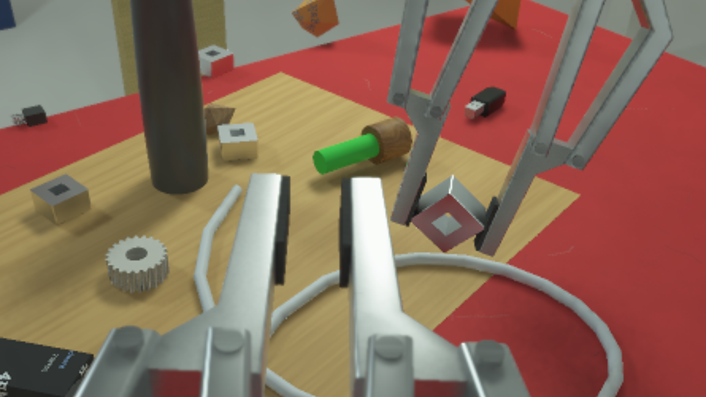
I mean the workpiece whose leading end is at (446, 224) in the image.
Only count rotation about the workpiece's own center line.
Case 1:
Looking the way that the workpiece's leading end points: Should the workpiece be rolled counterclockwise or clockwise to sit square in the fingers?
clockwise
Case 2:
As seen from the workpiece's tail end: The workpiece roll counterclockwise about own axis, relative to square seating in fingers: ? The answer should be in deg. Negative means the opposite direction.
29
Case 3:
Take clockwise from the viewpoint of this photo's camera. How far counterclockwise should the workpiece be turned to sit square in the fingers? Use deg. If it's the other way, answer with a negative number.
29
